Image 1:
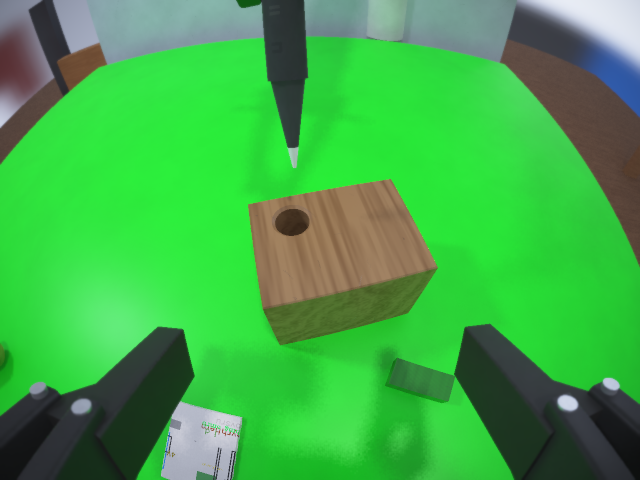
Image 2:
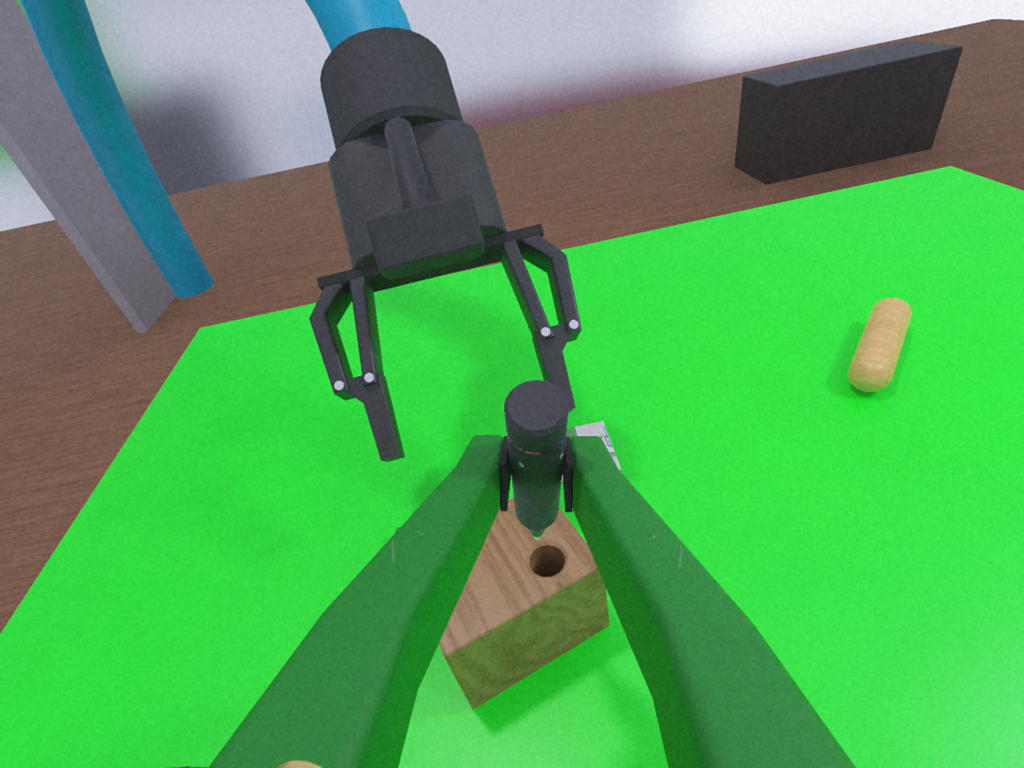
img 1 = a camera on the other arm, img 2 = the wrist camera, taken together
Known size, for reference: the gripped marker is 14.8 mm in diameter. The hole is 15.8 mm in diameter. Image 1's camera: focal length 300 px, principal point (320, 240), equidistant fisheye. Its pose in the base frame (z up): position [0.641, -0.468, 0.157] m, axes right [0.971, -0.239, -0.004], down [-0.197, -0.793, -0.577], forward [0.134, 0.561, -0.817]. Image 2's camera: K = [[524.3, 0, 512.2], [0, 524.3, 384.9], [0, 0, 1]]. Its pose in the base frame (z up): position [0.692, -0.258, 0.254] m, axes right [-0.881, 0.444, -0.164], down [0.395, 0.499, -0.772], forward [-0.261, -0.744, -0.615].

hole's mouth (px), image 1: (292, 220)
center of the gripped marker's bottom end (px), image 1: (294, 167)
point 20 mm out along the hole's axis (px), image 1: (288, 188)
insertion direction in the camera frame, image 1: [0.00, 0.58, 0.82]
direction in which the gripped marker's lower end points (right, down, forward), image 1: [0.04, 0.82, 0.57]
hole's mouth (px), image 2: (546, 559)
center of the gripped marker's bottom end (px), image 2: (536, 538)
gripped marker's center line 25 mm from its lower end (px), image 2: (536, 518)
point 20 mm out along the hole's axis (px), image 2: (540, 531)
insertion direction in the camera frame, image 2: [0.16, 0.77, 0.61]
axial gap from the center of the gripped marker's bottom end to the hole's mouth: 25.4 mm
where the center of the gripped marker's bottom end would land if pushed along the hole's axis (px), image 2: (545, 573)
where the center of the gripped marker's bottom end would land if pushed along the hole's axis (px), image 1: (298, 209)

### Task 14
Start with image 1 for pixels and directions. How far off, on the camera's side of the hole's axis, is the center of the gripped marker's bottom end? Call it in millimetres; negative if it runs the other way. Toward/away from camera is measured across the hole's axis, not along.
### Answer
-6.1

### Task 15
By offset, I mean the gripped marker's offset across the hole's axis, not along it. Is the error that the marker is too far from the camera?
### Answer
Yes

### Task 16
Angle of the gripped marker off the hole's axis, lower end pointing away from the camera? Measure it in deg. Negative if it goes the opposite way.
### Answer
-20

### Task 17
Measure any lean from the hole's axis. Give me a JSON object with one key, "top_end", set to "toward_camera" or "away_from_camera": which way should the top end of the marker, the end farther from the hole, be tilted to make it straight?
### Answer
{"top_end": "toward_camera"}
